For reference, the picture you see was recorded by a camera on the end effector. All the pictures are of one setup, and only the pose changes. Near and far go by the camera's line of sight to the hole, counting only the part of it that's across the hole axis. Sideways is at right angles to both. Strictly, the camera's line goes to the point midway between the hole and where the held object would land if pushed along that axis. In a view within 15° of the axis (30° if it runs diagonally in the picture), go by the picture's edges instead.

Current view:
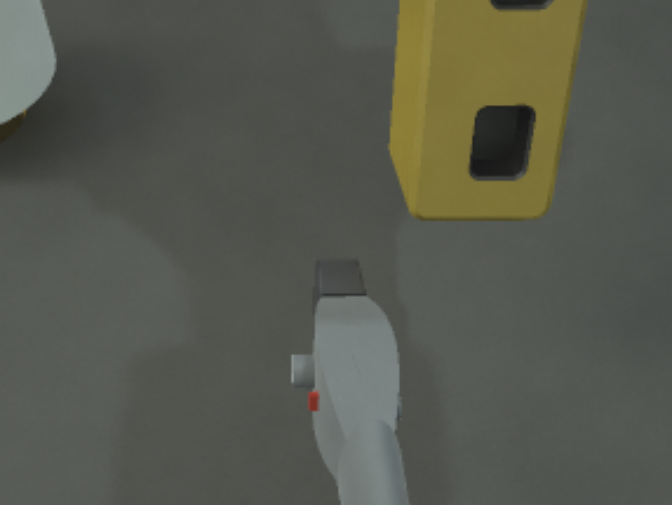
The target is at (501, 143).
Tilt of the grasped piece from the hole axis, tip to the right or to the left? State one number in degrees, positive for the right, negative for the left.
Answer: -1
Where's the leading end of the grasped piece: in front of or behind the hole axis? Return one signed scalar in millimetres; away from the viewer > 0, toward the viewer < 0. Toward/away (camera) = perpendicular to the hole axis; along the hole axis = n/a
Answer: 7.9
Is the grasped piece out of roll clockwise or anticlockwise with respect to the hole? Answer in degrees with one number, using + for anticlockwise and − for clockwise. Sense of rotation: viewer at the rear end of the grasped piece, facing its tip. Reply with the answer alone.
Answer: 0
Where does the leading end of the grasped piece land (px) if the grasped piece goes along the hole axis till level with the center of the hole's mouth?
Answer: (331, 255)

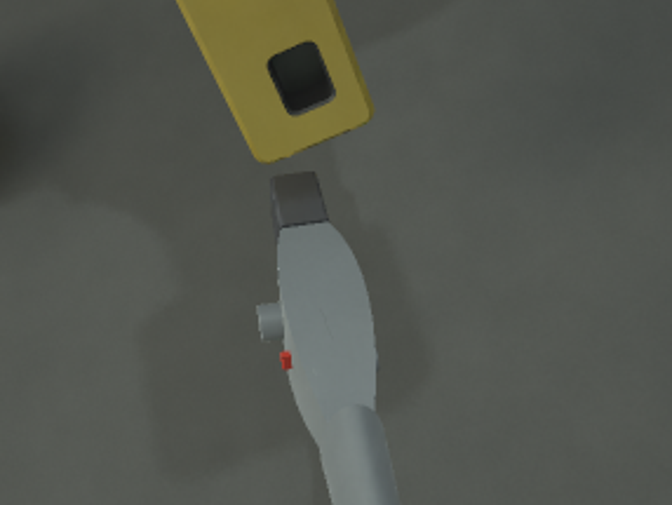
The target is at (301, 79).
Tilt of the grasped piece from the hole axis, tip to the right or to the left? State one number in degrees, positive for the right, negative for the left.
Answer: -1
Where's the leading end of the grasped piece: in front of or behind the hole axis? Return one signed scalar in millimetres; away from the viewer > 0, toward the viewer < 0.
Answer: 1.5
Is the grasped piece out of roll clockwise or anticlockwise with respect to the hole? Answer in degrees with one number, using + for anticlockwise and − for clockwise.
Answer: -18
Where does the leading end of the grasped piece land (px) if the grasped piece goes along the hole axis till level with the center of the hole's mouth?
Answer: (272, 96)

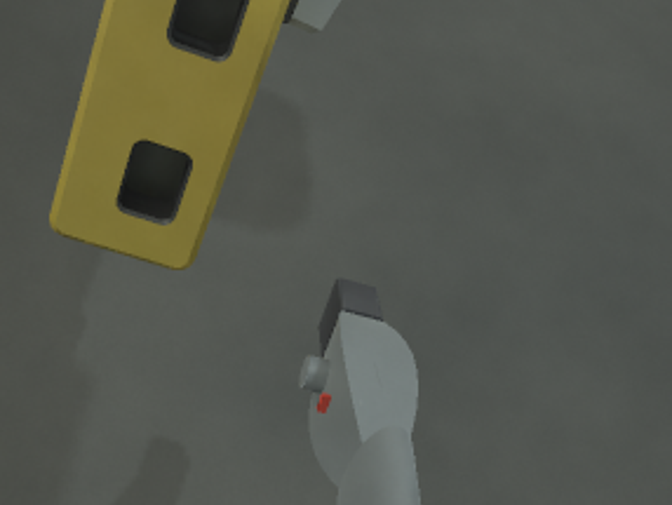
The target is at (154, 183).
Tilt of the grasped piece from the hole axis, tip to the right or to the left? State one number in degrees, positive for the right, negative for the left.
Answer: 2
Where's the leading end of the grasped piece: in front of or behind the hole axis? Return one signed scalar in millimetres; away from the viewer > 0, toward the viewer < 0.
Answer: 20.6
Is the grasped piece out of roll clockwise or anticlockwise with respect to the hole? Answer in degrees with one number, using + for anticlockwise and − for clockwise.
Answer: 4
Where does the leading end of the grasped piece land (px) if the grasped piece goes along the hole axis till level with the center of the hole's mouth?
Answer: (346, 305)

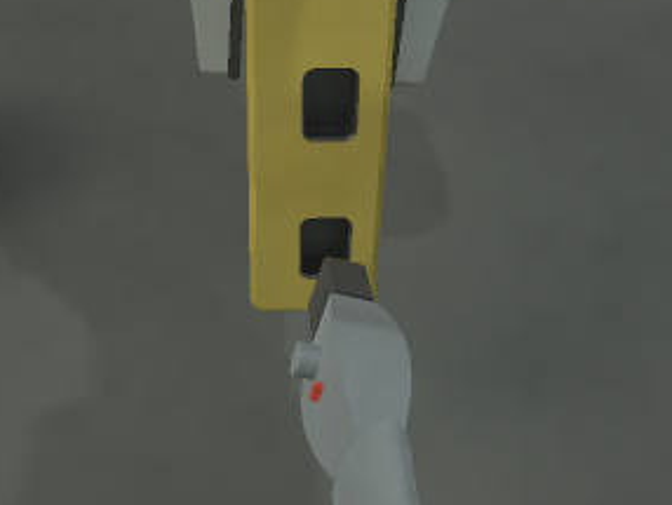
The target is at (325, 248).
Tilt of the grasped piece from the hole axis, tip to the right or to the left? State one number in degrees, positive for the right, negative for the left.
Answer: 0
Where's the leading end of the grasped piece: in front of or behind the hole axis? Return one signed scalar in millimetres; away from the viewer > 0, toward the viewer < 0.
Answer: -3.4
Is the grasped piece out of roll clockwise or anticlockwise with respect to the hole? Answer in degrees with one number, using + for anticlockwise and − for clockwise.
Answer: -16
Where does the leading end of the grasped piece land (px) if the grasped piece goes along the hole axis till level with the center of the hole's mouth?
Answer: (326, 230)

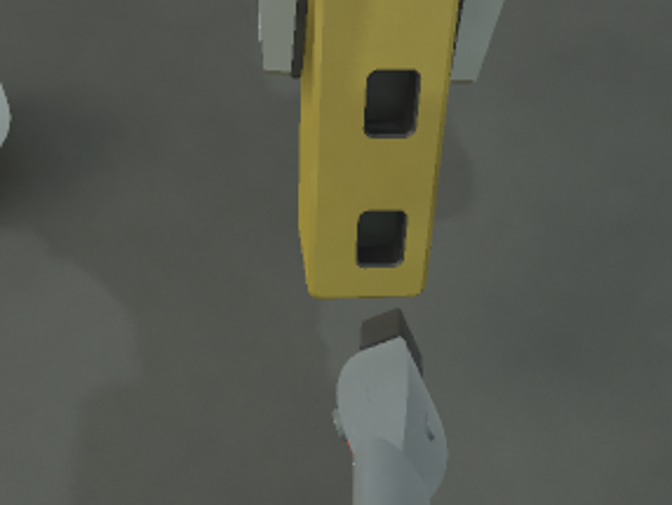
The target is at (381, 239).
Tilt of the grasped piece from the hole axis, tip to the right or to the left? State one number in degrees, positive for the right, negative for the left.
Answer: 6
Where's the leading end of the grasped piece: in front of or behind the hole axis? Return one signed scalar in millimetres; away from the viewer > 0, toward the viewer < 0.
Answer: 1.6
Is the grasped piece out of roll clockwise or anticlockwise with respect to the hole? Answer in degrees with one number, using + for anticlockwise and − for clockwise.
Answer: 26
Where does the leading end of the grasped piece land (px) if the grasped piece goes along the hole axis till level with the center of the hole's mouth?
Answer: (367, 252)

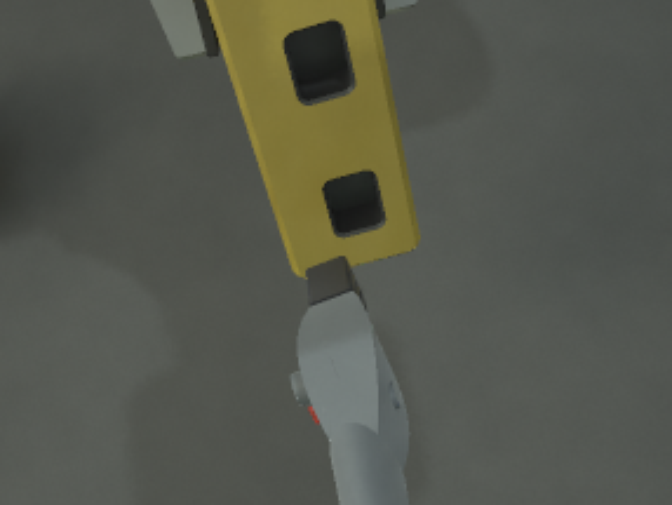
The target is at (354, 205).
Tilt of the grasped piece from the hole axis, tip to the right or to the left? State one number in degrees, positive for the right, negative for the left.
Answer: 1
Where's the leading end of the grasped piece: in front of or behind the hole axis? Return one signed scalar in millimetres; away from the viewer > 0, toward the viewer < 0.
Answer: 2.9
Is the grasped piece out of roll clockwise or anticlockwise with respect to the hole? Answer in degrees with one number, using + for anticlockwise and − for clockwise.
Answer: 8
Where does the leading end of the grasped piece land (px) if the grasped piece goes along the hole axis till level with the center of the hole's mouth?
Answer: (323, 228)

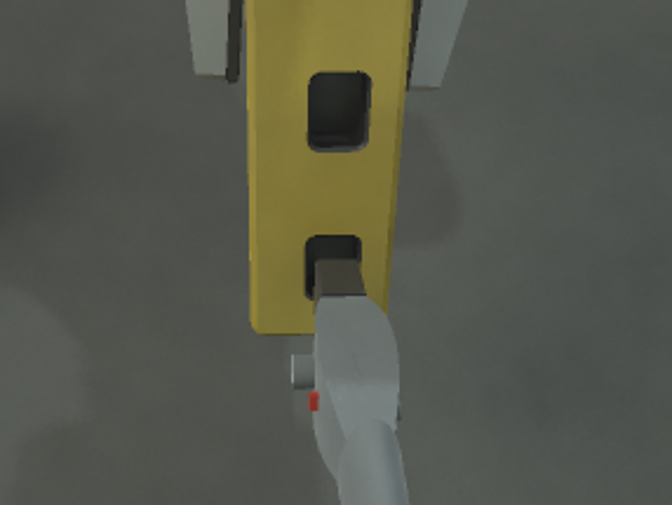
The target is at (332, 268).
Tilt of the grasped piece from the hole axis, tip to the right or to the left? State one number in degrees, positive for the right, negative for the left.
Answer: 0
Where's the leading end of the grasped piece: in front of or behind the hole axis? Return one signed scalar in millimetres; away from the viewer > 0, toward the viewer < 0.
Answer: 0.0
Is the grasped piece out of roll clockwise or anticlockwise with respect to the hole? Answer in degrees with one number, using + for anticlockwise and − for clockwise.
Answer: 0
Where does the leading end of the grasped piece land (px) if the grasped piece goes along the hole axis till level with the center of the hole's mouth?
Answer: (332, 268)

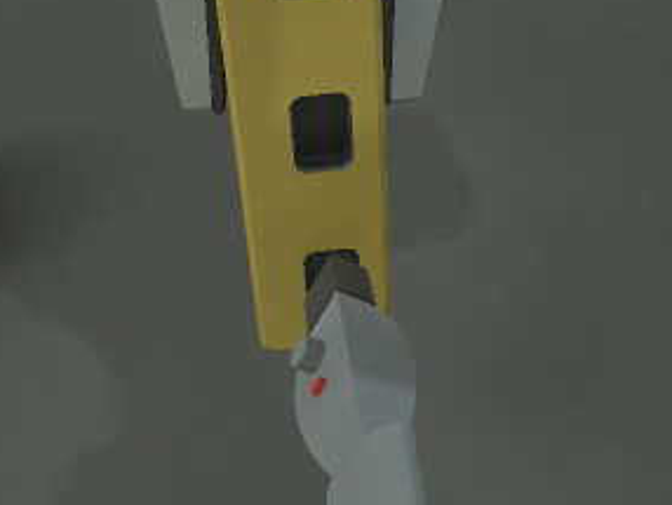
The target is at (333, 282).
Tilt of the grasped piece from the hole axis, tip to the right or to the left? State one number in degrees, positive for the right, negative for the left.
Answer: 0
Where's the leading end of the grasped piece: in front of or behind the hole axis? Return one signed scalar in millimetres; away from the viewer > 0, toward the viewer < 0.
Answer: -3.7
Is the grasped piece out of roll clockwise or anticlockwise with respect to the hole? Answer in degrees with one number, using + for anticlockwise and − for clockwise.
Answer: -32
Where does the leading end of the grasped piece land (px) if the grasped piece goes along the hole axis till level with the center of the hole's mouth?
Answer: (330, 261)
